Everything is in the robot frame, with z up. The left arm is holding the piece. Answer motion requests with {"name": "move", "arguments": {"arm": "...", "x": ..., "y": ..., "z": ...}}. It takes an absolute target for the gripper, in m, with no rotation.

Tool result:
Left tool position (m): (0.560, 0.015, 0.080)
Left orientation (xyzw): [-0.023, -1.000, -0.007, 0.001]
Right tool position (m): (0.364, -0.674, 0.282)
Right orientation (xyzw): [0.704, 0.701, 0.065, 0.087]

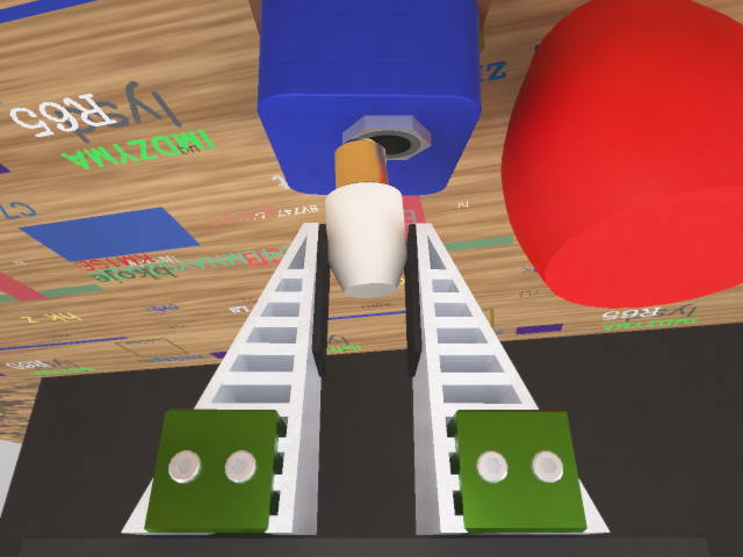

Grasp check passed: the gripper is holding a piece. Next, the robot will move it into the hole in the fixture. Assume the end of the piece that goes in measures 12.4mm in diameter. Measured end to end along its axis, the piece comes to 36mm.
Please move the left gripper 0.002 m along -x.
{"name": "move", "arguments": {"arm": "left", "x": 0.558, "y": 0.015, "z": 0.080}}
